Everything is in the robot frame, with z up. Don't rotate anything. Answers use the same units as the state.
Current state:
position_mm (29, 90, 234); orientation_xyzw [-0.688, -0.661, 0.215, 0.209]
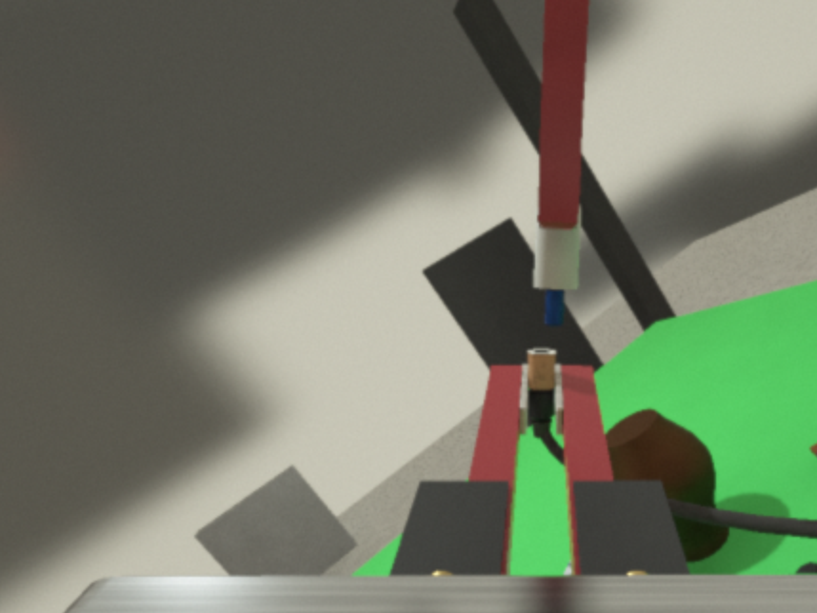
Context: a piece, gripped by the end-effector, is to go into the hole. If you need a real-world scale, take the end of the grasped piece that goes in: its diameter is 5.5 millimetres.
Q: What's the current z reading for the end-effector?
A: 234 mm
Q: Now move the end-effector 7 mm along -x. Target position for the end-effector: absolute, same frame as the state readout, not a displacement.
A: (22, 90, 234)
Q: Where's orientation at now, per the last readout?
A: [-0.688, -0.661, 0.215, 0.209]
